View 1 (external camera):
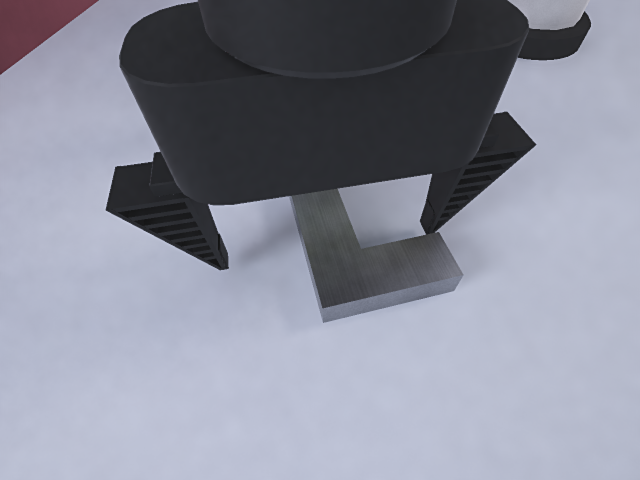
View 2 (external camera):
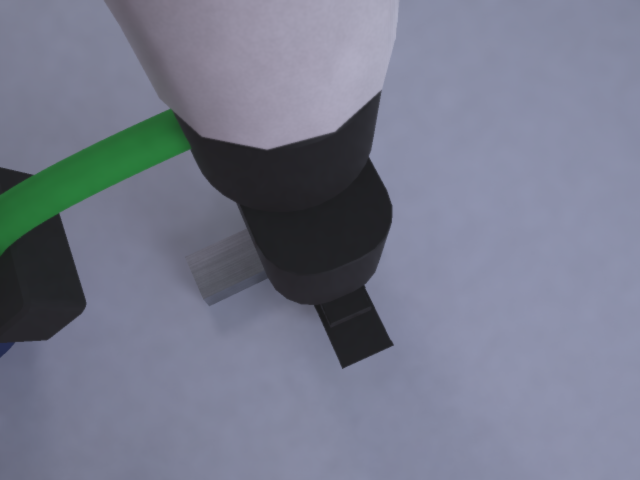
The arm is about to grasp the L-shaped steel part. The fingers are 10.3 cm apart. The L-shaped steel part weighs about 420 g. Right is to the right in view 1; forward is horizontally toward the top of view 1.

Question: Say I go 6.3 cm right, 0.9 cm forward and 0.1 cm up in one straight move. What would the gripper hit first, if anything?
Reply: The L-shaped steel part
